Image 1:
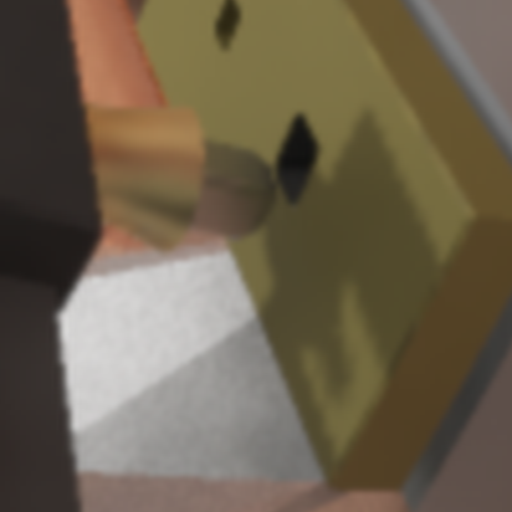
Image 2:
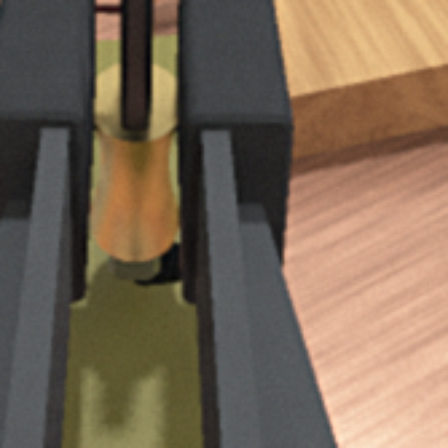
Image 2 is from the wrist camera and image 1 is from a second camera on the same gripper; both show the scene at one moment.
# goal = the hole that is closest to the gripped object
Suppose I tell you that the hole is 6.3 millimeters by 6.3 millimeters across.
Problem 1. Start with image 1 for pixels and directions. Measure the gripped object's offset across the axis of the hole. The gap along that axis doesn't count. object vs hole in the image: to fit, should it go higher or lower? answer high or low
high
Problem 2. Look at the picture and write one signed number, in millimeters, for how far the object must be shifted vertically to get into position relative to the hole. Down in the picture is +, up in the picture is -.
-3.6 mm
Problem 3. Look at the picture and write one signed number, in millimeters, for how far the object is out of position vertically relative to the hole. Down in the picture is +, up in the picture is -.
+3.6 mm
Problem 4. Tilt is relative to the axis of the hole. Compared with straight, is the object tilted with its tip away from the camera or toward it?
It's tilted with its tip toward the camera.
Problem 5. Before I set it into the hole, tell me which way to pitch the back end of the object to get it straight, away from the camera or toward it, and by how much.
Toward the camera by 2°
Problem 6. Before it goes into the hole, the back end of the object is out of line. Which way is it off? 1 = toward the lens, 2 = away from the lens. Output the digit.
2
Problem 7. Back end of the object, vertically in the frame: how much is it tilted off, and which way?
5°, up
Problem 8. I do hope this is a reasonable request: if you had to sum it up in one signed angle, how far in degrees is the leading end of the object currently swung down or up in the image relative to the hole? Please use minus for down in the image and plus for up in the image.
-5°
